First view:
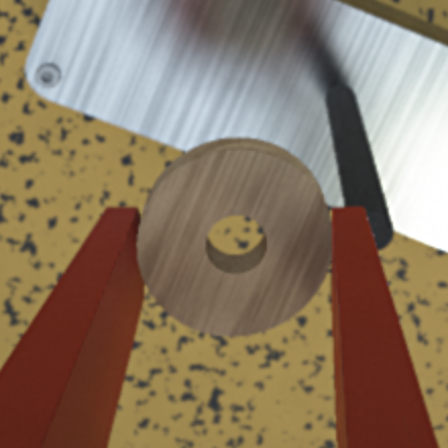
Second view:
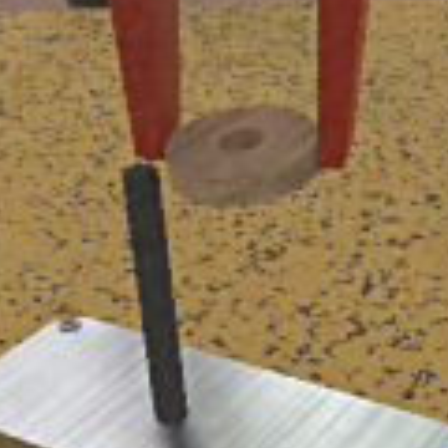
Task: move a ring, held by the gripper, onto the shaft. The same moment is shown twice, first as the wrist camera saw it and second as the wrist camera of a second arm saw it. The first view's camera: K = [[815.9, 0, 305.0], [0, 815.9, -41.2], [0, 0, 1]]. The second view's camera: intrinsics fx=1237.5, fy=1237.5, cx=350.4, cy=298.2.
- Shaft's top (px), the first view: [372, 235]
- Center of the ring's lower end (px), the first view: [235, 226]
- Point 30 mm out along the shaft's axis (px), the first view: [405, 376]
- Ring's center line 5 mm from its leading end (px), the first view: [236, 242]
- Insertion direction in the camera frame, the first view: [-0.05, -0.21, 0.98]
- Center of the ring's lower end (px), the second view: [246, 168]
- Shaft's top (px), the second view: [139, 168]
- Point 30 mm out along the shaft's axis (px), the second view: [118, 6]
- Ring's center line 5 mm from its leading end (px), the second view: [242, 143]
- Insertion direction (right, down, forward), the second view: [0.03, 0.87, 0.49]
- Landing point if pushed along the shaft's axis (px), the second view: [246, 176]
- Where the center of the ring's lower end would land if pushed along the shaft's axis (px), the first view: [236, 221]
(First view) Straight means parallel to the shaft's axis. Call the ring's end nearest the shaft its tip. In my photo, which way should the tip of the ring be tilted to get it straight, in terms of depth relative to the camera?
Toward the camera
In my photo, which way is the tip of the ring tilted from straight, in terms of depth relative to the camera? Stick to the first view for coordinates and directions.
Away from the camera
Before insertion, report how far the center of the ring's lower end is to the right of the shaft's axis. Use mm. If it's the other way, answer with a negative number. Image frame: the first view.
-20.2
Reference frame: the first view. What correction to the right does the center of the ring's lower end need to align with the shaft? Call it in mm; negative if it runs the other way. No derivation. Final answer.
20.2
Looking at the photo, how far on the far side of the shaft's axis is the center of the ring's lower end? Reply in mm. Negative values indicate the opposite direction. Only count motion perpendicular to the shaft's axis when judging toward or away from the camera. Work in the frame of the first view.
-4.6
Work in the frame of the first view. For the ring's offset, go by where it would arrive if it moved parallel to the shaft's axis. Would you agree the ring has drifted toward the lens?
Yes
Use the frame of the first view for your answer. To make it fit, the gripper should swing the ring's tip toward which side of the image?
Right
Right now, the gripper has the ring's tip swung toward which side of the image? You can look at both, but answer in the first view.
Left
